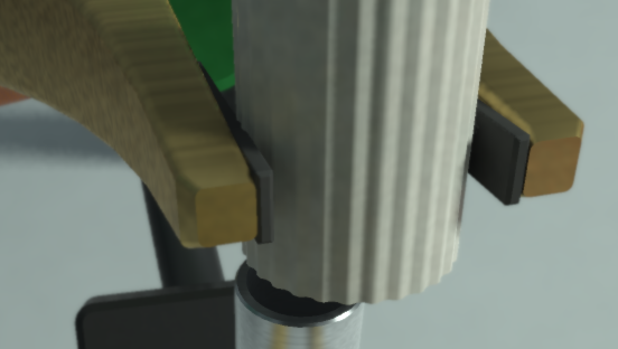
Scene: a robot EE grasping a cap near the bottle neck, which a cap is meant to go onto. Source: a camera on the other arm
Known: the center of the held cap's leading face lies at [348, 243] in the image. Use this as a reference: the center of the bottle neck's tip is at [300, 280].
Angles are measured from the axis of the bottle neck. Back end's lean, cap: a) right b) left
b
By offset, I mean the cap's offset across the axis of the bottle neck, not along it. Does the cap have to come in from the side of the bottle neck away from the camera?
Yes
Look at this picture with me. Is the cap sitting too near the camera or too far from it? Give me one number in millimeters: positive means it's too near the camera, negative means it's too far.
-0.9 mm
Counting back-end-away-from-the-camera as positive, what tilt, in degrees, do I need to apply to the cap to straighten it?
-6 degrees
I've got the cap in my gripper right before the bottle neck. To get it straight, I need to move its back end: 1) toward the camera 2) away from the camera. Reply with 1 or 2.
1
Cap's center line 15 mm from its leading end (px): [355, 52]
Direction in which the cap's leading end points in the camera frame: [0.03, 0.84, 0.54]
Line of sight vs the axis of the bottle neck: 50°
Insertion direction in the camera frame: [0.00, 0.77, 0.63]
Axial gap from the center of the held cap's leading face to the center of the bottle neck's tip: 3.3 mm
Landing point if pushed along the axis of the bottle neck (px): [344, 276]
